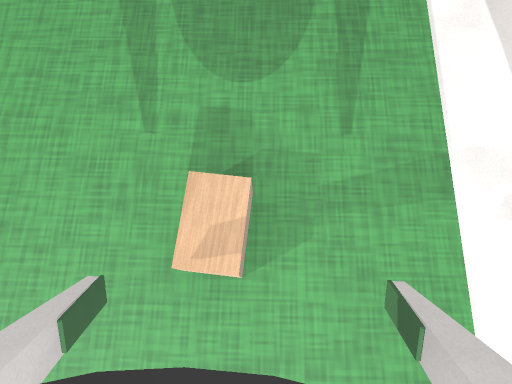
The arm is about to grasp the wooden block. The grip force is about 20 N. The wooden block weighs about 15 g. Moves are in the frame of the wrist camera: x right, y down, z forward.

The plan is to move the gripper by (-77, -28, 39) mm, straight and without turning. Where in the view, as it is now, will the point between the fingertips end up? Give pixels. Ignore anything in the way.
(71, 201)

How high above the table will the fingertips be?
16 mm

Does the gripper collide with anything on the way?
Yes.

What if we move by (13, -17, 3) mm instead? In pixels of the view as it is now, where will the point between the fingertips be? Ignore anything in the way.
(282, 236)

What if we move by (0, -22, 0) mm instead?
(244, 224)
